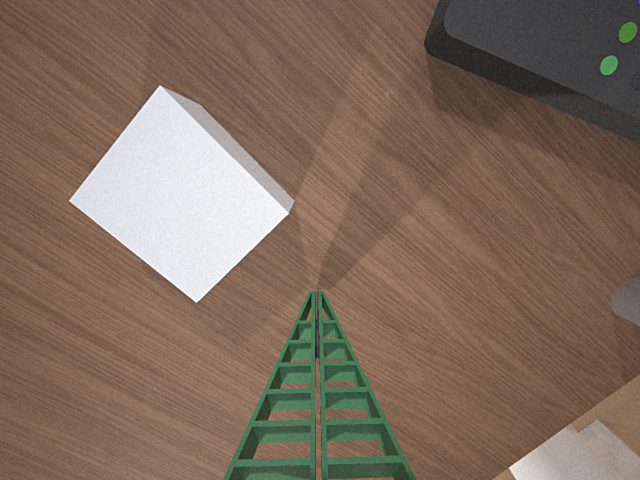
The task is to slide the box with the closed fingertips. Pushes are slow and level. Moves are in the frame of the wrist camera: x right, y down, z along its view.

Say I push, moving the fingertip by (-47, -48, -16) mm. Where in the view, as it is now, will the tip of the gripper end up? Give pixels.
(225, 212)

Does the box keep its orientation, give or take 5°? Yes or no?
Yes
